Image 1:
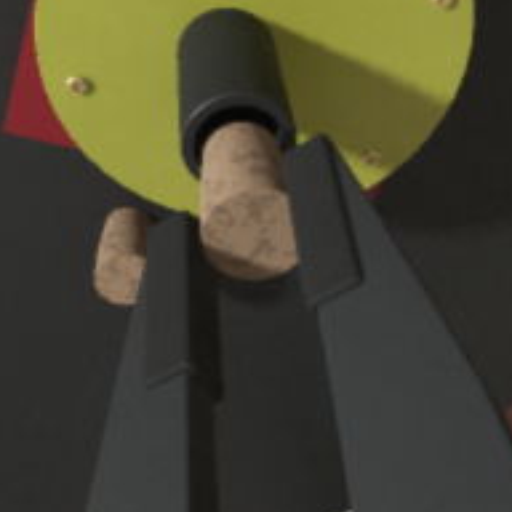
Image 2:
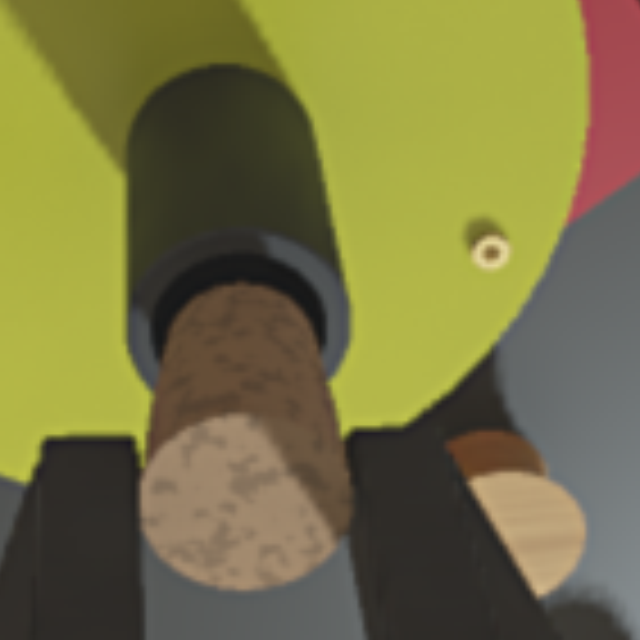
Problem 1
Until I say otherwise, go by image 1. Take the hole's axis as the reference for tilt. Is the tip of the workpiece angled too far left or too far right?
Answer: Too far left
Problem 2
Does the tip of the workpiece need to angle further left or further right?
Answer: Further right
